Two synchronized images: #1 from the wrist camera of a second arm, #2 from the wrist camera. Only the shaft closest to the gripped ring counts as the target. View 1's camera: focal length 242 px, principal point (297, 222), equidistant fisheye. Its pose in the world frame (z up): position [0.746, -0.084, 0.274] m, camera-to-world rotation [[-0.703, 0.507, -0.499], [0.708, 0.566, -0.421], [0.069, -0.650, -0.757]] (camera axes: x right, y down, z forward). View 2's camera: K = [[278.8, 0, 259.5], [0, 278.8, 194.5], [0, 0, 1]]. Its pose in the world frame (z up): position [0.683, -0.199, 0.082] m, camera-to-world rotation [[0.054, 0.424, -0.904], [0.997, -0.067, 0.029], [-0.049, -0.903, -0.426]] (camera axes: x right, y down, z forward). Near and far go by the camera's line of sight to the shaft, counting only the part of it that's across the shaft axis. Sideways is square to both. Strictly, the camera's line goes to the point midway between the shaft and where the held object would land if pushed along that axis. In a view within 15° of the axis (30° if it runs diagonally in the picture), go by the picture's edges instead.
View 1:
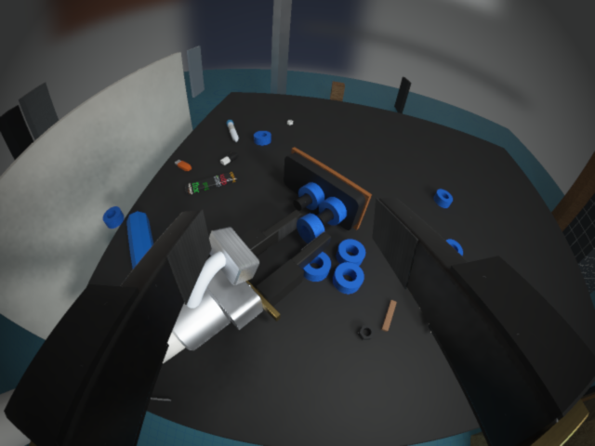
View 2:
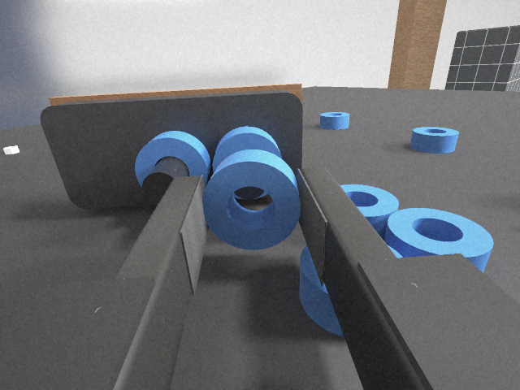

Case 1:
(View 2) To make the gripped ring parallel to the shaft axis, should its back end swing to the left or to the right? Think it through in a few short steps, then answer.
Leading end at (254, 191)
10 mm back along its center line: (252, 201)
If it were straight, that would be at (254, 202)
The difference has a component of 2.7 px to the left
At about 2.51 px/mm, that's 2.7 / 2.51 = 1.1 mm
Its back end leans asin(1.1 / 10) = 6° that way, so its leading end points to the right
Answer: Right
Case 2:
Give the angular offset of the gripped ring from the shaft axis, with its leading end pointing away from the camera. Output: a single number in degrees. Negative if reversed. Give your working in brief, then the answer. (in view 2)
If it were straight, the gripped ring would be seen about 24° from end-on
It's seen about 24° from end-on
Its back end leans 24 - 24 = 0°
Answer: 0
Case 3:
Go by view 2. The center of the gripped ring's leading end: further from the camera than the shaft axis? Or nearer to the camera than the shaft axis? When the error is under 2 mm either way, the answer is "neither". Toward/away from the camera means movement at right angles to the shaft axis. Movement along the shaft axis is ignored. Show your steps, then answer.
View 2: leading end at (254, 191), shaft at (248, 183)
View 1: leading end at (315, 226), shaft at (318, 221)
Let g be the gap along the axis, d the offset away from view 2's camera, and s the offset to the right in view 2
s ≈ 2.1 mm
In view 2 it looks 3.6 mm out along the axis: 0.39 g + 0.92 d - 0.02 s = 3.6
In view 1 it looks 7.5 mm out along the axis: 0.83 g + 0.51 d - 0.24 s = 7.5
Solving: g = 9.8 mm, d = -0.2 mm
Answer: neither
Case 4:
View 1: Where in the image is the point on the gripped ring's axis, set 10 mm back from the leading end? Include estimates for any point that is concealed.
(309, 229)
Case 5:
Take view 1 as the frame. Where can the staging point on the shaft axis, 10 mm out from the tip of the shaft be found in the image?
(313, 225)
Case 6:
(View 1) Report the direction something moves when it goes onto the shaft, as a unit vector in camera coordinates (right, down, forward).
[0.70, -0.51, 0.50]
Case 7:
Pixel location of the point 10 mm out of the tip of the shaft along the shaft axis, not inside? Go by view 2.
(249, 192)
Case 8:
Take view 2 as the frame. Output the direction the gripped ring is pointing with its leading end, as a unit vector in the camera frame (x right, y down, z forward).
[0.05, -0.41, 0.91]
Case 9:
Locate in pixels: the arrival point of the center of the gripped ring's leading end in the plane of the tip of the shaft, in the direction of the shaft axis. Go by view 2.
(253, 182)
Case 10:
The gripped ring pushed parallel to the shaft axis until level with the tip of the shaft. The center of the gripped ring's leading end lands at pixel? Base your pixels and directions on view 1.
(319, 222)
